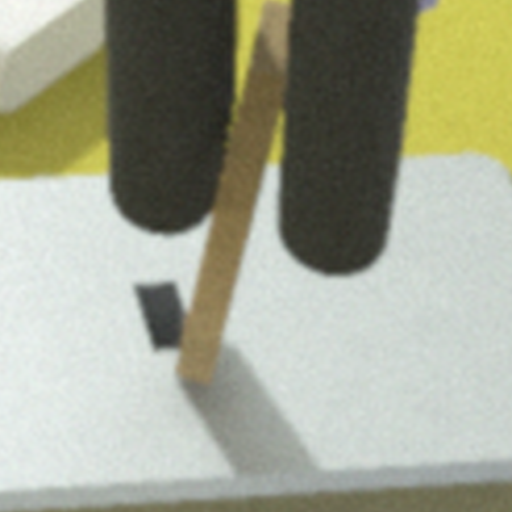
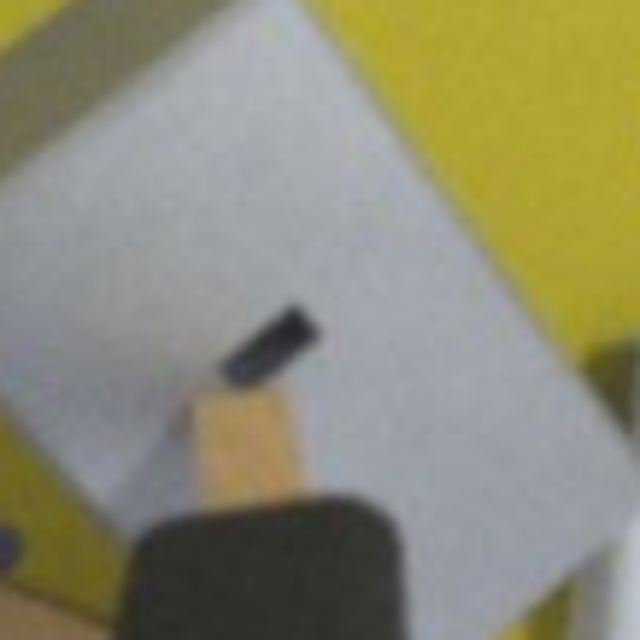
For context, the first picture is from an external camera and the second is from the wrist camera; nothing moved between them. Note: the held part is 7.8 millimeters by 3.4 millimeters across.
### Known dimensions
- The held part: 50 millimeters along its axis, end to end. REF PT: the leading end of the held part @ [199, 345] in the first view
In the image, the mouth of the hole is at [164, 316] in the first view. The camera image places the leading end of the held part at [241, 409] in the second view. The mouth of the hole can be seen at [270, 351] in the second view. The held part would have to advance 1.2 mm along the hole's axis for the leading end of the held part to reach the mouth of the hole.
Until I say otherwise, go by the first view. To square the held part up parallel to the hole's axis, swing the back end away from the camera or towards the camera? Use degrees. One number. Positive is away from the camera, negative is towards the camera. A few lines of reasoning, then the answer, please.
If it were straight, the held part would be seen about 45° from end-on
It's seen about 31° from end-on
Its back end leans 45 - 31 = 14° towards the camera, so its tip points away from the camera
Final answer: +14
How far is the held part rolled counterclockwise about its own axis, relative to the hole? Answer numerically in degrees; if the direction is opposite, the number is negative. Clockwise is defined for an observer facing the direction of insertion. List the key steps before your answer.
Across its tip, its midline runs from [181, 339] to [217, 350]
Matched to the hole, that would run from [181, 346] to [217, 343]
So it's rolled about 24° clockwise
Final answer: -24
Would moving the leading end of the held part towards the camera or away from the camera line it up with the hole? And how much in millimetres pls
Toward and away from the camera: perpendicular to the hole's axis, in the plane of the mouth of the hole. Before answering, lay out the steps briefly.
The first view: tip at [199, 345], hole at [164, 316]
The second view: tip at [241, 409], hole at [270, 351]
Let g be the gap along the axis, d the offset away from the first view's camera, and s the offset to the right in the first view
s ≈ 3.5 mm
In the first view it looks -2.1 mm out along the axis: 0.71 g + 0.7 d - 0.01 s = -2.1
In the second view it looks -5.1 mm across the axis (right is positive): 0.92 d - 0.38 s = -5.1
Solving: g = 1.1 mm, d = -4.1 mm
Final answer: Away, 4.1 mm
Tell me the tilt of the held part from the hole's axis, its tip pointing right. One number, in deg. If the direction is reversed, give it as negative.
-4
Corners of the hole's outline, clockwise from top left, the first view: [131, 283], [176, 281], [198, 349], [153, 351]
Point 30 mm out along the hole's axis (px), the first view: [187, 73]
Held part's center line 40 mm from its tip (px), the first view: [260, 103]
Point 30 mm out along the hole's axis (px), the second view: [407, 490]
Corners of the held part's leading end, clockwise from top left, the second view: [191, 401], [284, 383], [291, 417], [199, 435]
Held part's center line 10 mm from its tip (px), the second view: [253, 472]
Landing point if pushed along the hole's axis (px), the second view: [237, 404]
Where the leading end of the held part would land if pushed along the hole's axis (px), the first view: [198, 354]
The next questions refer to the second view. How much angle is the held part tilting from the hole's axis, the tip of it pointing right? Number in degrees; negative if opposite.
+12
